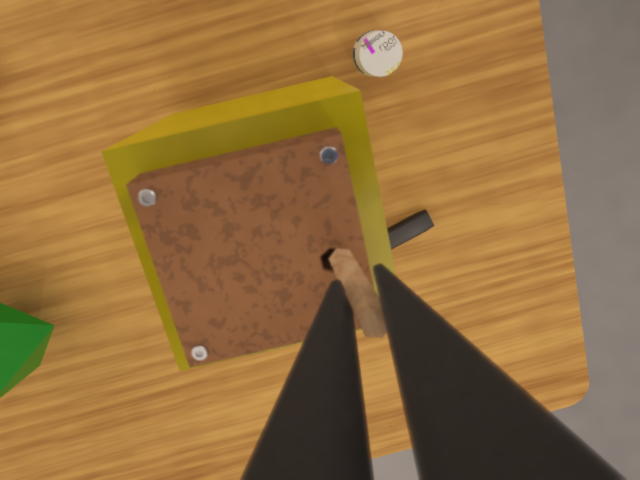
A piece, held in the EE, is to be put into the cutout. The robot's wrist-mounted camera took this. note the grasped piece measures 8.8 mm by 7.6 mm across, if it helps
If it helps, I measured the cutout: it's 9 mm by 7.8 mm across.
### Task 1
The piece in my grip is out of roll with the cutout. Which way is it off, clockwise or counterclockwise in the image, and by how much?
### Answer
Counterclockwise, by 9.9°.

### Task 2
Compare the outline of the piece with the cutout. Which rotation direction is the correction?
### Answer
Clockwise

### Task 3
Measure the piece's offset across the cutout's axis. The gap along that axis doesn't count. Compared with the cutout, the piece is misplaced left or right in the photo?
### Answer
Right

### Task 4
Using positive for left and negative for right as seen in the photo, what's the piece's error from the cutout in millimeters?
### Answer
-2.7 mm

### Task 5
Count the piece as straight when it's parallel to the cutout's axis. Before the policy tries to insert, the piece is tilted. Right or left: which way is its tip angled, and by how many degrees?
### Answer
Left, 4.7 degrees

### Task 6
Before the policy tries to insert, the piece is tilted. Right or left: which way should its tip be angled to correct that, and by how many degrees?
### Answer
Right, 4.7 degrees

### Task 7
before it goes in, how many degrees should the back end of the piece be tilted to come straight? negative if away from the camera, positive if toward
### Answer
-1.8°

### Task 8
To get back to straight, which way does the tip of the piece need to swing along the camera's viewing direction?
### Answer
Toward the camera

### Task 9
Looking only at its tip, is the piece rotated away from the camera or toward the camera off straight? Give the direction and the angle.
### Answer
Away from the camera, 1.8°
